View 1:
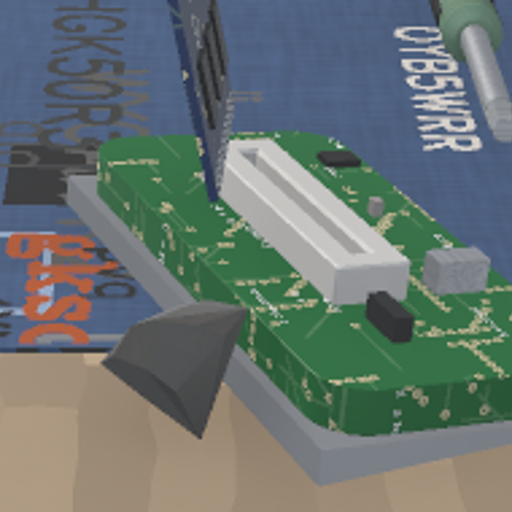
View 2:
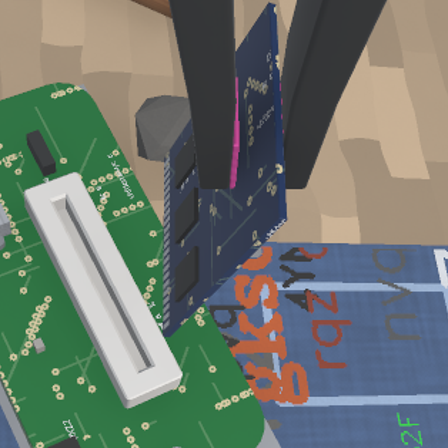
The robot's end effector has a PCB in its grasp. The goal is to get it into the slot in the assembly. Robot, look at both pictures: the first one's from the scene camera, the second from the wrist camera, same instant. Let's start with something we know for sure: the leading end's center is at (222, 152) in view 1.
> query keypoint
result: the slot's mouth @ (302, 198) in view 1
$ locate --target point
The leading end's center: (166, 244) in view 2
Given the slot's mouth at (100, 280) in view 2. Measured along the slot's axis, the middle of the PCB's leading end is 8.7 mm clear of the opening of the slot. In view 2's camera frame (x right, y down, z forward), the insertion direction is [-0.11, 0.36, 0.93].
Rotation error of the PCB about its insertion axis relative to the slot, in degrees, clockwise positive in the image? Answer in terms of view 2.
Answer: +27
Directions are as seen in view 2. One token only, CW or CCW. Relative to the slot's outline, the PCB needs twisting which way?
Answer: CCW
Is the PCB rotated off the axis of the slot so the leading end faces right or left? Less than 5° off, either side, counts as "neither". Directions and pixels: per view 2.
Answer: Left
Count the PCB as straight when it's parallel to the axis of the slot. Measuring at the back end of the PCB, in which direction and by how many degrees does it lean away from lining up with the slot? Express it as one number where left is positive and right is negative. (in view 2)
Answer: -15°
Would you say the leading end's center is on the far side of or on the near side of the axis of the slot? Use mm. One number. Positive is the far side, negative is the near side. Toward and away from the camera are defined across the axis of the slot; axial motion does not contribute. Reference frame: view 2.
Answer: 7.1
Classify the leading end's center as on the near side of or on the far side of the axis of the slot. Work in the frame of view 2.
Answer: Far side
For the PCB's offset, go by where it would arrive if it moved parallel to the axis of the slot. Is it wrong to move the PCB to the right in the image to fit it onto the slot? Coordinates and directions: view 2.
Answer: Yes
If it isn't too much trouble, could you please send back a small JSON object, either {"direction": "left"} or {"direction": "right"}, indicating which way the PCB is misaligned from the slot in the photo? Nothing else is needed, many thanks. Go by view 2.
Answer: {"direction": "right"}
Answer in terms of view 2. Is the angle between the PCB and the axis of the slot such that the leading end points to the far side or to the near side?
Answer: Near side
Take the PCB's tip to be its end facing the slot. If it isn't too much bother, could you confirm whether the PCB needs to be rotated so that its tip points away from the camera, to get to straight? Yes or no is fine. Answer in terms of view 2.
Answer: Yes
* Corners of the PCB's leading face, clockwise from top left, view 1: (226, 109), (234, 108), (219, 200), (209, 201)
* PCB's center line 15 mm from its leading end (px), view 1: (206, 68)
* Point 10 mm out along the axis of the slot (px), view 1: (308, 145)
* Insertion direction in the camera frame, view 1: [-0.15, 0.83, 0.53]
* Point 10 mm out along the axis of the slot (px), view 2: (101, 261)
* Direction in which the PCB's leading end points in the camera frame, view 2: [-0.37, 0.35, 0.86]
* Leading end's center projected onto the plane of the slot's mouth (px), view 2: (163, 261)
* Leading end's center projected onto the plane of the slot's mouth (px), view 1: (219, 199)
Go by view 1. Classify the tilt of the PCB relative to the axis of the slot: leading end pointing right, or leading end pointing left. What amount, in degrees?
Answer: 15° right
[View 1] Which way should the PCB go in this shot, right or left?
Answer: It should go right.
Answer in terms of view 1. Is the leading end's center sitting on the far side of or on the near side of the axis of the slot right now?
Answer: Near side
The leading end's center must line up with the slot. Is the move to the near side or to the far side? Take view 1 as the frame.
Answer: Far side
